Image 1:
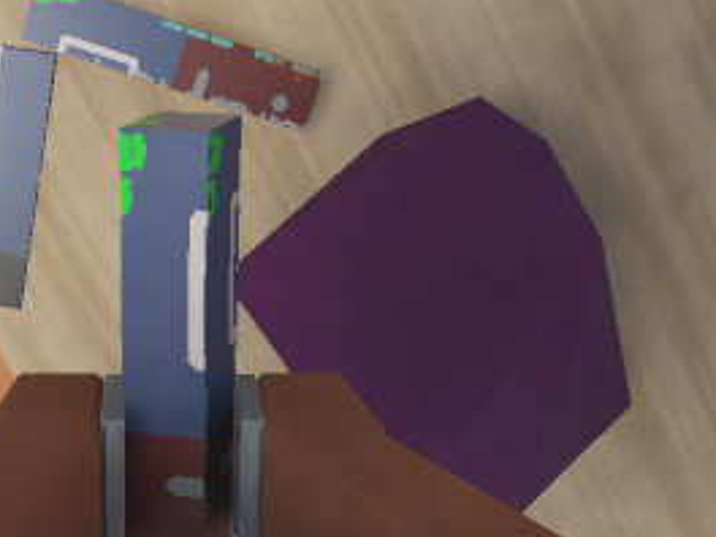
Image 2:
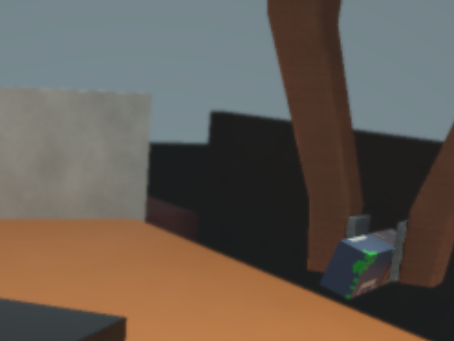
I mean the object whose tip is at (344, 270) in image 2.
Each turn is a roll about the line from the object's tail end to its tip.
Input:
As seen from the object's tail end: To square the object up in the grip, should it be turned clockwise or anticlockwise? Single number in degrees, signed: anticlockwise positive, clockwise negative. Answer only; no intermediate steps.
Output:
-18
